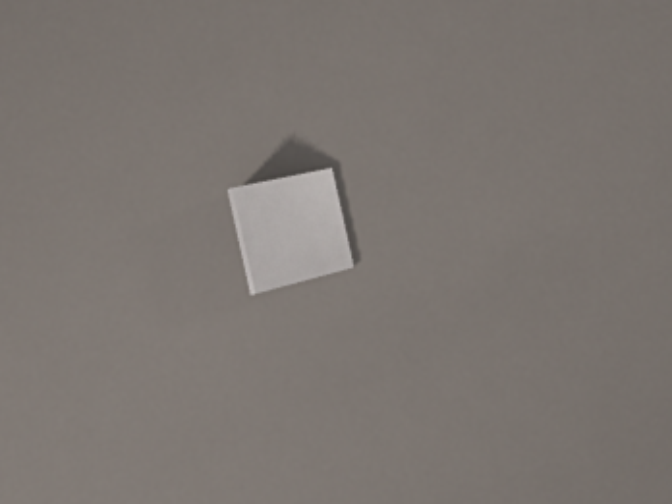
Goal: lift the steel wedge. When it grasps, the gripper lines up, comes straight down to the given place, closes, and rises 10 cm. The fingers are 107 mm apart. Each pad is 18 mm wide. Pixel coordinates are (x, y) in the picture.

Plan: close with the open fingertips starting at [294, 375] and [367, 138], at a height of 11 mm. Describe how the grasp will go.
It slips out of the fingers as they lift.
